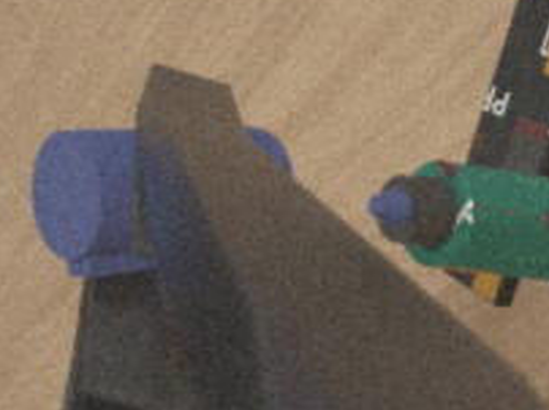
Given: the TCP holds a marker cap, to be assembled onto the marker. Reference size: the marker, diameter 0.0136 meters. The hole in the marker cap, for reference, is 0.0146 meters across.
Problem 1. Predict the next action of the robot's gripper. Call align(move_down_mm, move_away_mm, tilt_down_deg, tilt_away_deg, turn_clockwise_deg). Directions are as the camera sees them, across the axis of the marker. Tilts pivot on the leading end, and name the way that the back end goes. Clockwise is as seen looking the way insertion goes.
align(1.0, 10.5, -9, 14, 0)
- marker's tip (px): x=375, y=205
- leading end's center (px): x=255, y=182
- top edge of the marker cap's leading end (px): x=256, y=126
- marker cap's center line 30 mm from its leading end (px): x=92, y=193
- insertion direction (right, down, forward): [0.92, 0.15, 0.37]
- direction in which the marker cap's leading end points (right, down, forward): [0.81, 0.00, 0.58]
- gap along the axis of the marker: 0.0308 m
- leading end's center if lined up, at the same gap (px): x=221, y=184
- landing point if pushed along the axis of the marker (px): x=416, y=205
